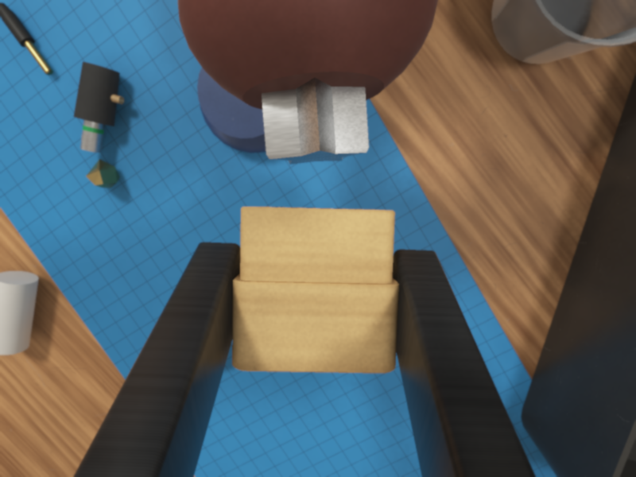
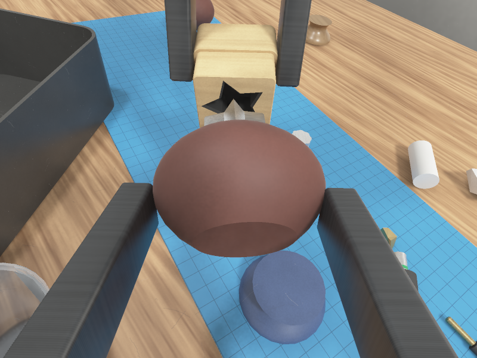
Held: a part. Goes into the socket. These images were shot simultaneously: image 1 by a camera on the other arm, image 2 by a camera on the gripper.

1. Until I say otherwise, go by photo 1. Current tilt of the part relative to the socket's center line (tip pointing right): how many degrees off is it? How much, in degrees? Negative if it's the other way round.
6
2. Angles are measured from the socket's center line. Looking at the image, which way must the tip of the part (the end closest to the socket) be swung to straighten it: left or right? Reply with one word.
left
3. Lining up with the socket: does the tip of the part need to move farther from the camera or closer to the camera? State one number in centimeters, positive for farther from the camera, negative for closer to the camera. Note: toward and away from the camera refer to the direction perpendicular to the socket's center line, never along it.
0.37
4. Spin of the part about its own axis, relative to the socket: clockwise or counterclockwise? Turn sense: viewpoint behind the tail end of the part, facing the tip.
Clockwise
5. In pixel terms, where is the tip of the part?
(317, 157)
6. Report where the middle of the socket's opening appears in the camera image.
(317, 208)
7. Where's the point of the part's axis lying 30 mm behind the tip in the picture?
(307, 26)
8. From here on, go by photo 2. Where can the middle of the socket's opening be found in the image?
(234, 107)
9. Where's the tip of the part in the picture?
(234, 121)
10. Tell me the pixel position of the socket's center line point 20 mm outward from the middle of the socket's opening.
(232, 142)
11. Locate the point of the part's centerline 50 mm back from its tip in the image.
(245, 240)
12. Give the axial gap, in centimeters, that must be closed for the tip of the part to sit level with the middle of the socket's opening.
1.18 cm
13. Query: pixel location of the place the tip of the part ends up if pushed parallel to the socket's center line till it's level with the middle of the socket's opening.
(235, 100)
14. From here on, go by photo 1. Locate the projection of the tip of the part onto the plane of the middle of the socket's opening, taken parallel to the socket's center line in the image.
(316, 208)
